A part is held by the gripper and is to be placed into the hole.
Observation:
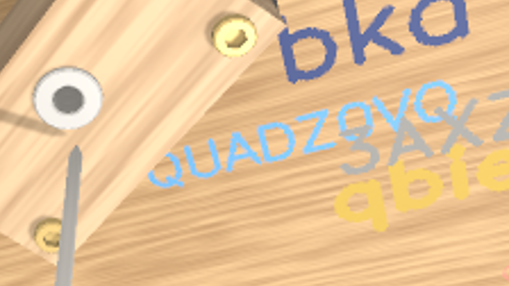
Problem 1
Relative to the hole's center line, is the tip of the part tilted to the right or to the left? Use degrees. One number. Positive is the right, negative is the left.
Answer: +4
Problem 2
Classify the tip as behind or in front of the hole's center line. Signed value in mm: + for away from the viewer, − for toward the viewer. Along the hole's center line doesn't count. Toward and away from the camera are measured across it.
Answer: +7.6
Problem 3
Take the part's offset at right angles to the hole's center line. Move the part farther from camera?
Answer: No
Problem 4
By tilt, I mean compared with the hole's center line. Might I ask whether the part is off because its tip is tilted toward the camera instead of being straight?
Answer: Yes
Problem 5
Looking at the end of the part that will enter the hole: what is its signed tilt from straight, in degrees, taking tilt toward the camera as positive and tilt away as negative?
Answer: 2°
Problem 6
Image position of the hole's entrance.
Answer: (67, 100)
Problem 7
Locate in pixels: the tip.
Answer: (76, 145)
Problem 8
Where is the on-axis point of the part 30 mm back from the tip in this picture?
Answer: (65, 262)
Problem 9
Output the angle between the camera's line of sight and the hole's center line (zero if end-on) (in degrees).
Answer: 27°
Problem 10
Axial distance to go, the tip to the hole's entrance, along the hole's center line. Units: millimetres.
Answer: 1.4 mm
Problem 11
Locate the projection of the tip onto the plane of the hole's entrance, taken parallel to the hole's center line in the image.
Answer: (76, 141)
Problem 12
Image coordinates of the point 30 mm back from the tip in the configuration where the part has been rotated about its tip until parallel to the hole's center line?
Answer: (82, 255)
